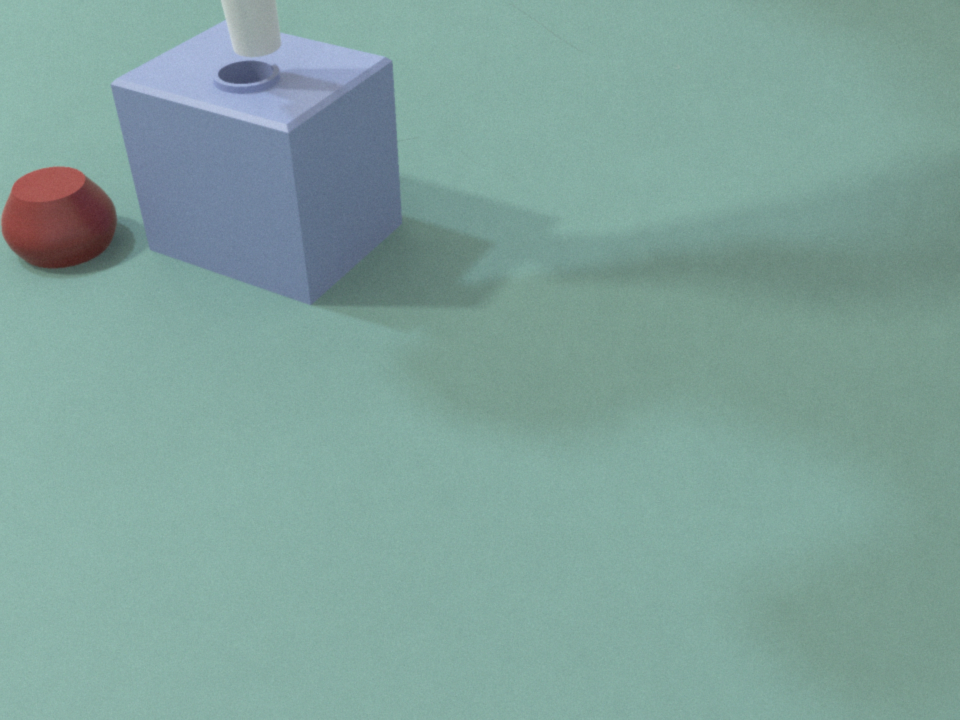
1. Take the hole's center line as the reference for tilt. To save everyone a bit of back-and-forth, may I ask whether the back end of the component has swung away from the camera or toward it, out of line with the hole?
Toward

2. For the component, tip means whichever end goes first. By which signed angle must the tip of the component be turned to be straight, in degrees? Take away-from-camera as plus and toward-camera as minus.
-4°

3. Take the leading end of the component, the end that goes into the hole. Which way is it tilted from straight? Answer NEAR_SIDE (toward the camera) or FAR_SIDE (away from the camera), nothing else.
FAR_SIDE

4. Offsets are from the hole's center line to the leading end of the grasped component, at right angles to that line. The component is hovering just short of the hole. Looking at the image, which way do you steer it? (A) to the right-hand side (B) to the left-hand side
B

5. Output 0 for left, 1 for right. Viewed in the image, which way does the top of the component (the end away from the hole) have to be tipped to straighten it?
1

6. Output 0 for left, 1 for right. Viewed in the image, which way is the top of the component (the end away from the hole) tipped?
0
